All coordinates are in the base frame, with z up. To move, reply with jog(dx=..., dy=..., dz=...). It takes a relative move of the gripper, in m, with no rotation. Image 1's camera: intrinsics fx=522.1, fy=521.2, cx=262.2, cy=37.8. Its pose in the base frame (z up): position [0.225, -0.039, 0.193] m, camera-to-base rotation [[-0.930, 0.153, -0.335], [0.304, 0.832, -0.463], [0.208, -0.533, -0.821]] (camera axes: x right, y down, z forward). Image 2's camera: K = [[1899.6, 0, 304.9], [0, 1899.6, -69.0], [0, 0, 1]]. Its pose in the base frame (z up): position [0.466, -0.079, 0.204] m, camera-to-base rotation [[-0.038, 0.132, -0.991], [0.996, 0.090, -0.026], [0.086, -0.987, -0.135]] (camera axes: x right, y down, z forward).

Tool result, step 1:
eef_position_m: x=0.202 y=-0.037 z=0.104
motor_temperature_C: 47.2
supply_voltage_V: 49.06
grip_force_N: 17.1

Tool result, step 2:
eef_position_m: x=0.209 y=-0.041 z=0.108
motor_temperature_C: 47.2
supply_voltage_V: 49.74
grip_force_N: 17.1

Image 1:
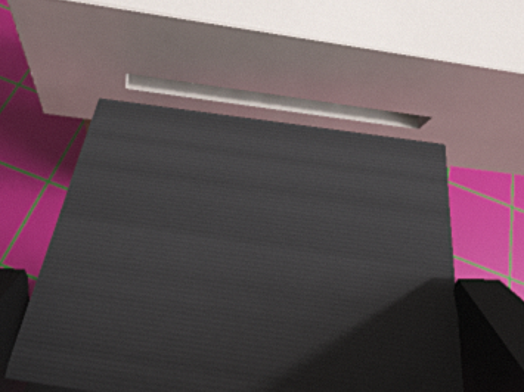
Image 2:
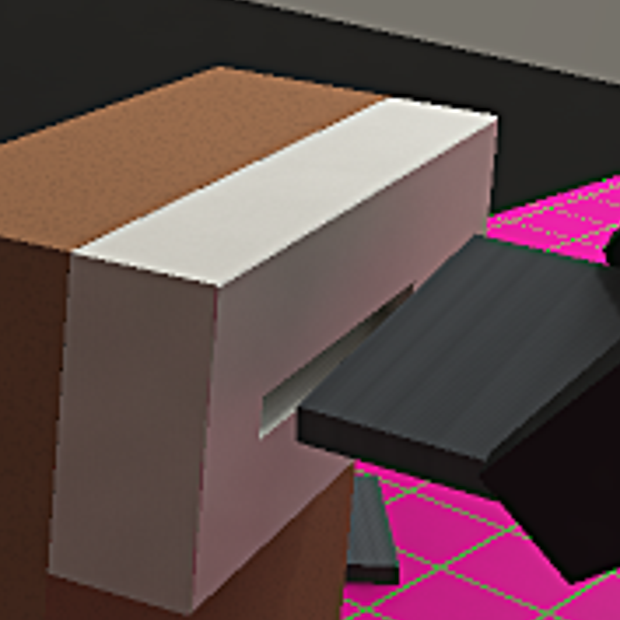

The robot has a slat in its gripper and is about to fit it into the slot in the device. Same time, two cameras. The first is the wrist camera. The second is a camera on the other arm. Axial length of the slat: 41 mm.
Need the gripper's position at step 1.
x=0.202 y=-0.037 z=0.104

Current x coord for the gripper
0.209

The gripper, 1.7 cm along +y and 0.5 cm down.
jog(dx=0.000, dy=0.017, dz=-0.005)
